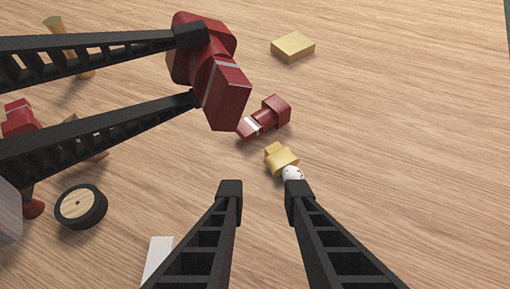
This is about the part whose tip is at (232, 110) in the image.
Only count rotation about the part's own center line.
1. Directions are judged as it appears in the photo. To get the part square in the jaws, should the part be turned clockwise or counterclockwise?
Counterclockwise
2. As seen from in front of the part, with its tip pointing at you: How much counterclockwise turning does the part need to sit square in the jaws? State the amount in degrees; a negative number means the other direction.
26
